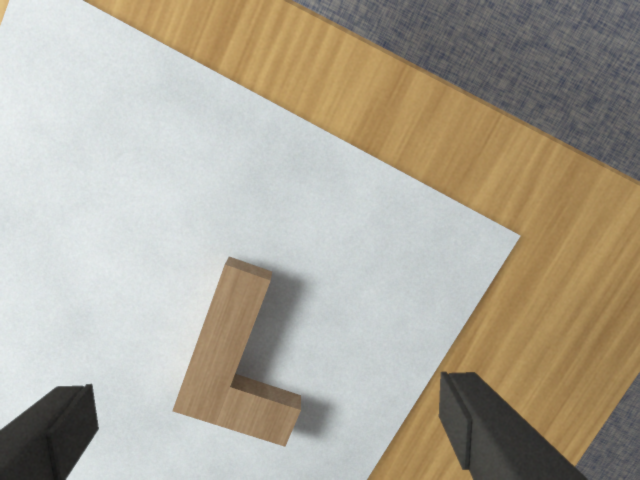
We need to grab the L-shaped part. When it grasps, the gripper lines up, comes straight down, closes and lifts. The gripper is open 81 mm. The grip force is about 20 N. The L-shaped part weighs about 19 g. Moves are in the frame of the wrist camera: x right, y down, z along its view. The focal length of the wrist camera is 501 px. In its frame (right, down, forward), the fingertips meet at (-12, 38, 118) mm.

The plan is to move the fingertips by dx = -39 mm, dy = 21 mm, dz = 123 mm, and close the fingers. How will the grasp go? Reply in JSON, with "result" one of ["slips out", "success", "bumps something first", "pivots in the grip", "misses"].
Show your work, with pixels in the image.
Open fingertips: (130, 363) and (299, 358)
Their height above the table: 5 mm
Way in: clear.
The fingers overlap it by 9 mm from their tips.
Width at the pads: 27 mm
Once gripped, the pads press on it head-on.
Weight: about 19 g
Center of mass: (234, 363), 8 mm horizontally from the middle of where it's gripped
The pads can hold that.
Answer: {"result": "success"}
